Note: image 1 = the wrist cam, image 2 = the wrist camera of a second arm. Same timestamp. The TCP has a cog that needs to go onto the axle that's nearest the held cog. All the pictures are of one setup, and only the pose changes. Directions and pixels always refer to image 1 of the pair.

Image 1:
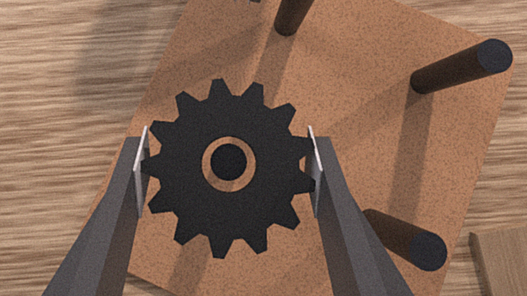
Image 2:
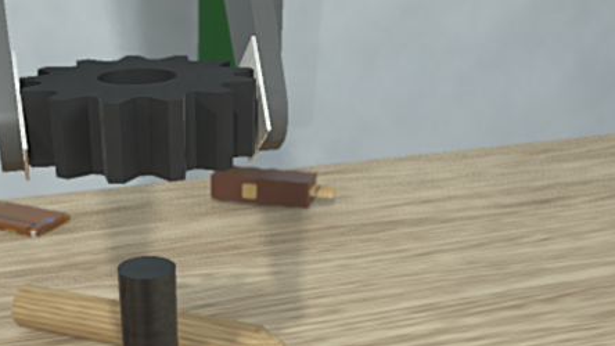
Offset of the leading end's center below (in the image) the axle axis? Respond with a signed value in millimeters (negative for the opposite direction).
0
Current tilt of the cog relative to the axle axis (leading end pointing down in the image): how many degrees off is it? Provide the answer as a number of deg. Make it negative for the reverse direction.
0
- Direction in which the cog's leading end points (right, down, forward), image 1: [0.00, 0.18, 0.98]

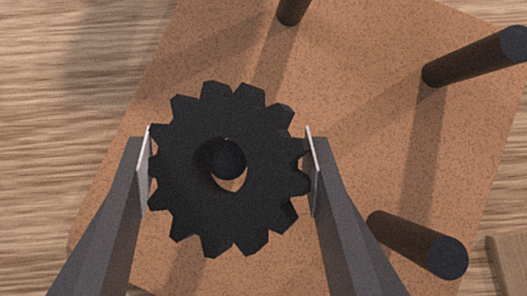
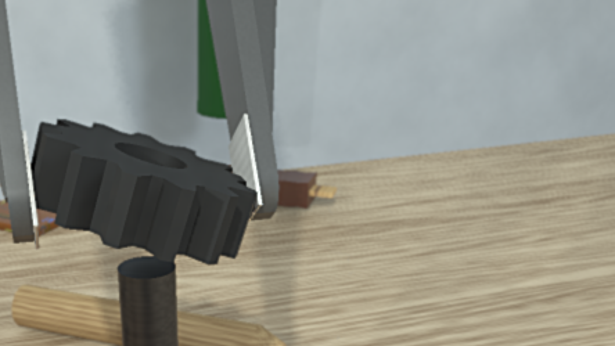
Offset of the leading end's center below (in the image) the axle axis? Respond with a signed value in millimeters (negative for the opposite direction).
1
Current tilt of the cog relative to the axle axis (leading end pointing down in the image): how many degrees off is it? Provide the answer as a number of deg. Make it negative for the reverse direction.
-2
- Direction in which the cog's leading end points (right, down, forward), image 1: [0.32, 0.15, 0.94]

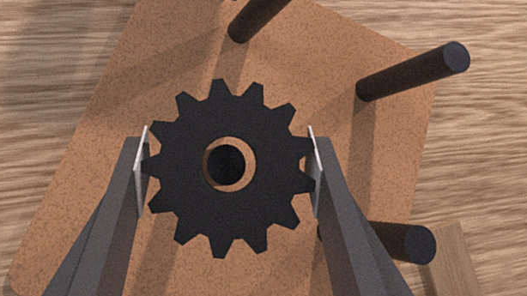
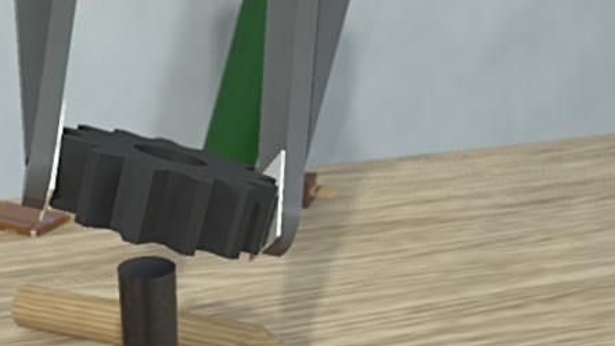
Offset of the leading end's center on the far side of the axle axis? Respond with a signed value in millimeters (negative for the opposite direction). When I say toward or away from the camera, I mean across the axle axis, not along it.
-2
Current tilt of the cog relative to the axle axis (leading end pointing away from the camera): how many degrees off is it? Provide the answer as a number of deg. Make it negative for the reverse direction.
17
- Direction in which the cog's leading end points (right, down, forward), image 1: [0.00, 0.18, 0.98]

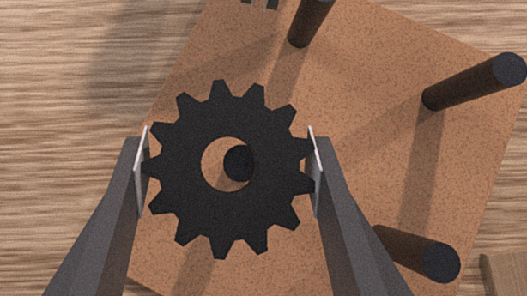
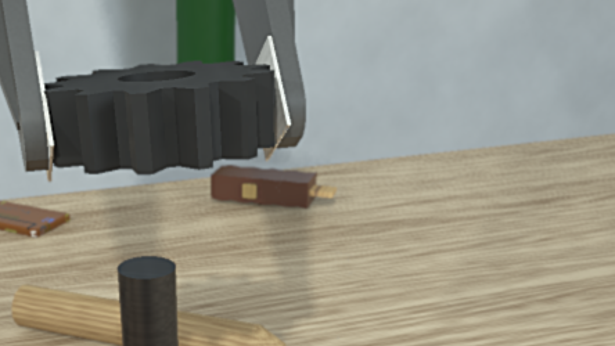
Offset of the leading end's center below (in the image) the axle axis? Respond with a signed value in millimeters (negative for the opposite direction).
1
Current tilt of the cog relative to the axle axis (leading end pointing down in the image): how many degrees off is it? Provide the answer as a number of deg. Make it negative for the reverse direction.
-5
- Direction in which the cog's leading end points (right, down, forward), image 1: [-0.03, 0.16, 0.99]

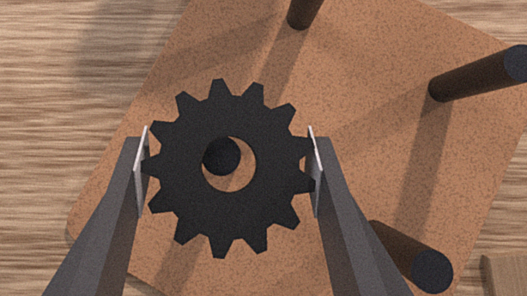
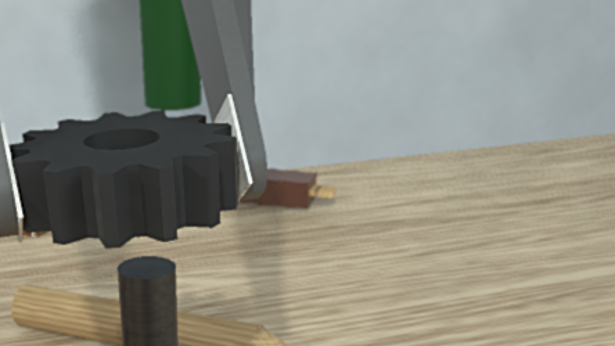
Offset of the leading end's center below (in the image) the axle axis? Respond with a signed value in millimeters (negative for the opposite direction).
2
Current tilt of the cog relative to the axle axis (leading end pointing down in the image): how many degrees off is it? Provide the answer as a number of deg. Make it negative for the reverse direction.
0
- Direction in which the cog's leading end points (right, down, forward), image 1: [0.00, 0.18, 0.98]

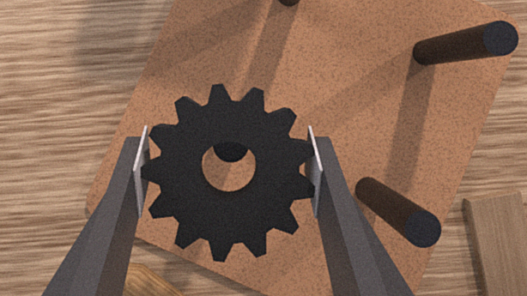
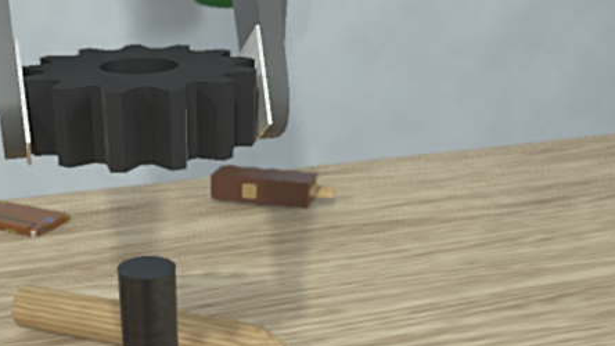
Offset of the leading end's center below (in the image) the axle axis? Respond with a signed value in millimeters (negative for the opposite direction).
2
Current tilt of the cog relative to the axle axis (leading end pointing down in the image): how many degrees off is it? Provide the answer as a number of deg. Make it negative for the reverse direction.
1
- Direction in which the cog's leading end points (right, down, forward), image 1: [0.00, 0.07, 1.00]
